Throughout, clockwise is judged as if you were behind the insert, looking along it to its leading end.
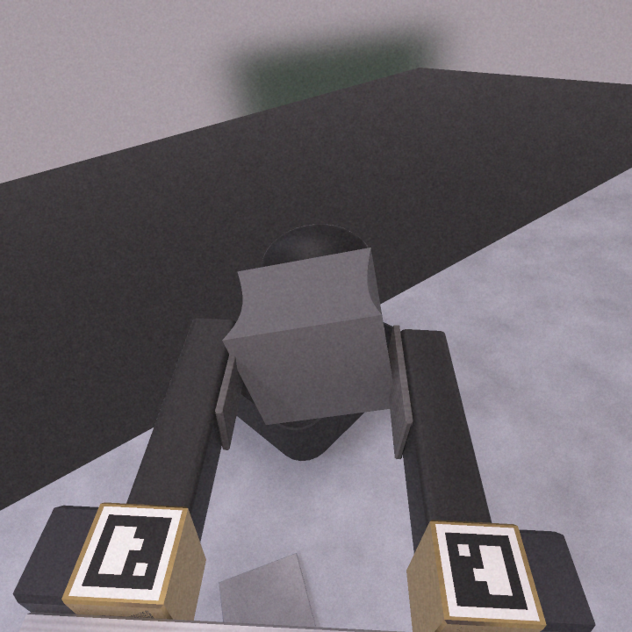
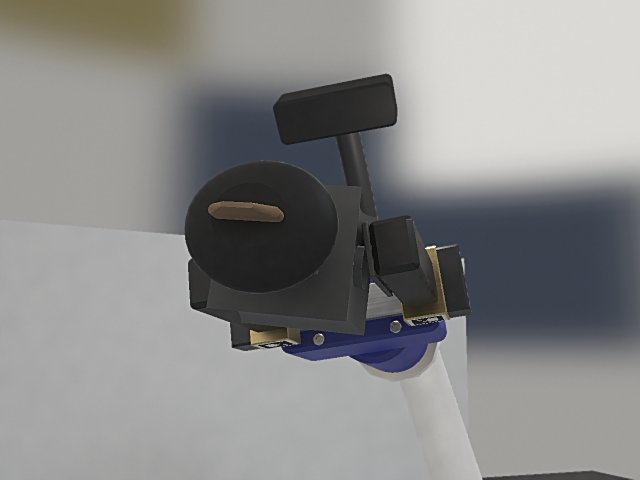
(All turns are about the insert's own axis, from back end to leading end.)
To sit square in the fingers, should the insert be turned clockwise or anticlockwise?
clockwise
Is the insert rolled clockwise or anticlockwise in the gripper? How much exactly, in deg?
14 degrees anticlockwise
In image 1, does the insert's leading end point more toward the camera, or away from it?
away
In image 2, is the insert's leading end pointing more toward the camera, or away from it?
toward
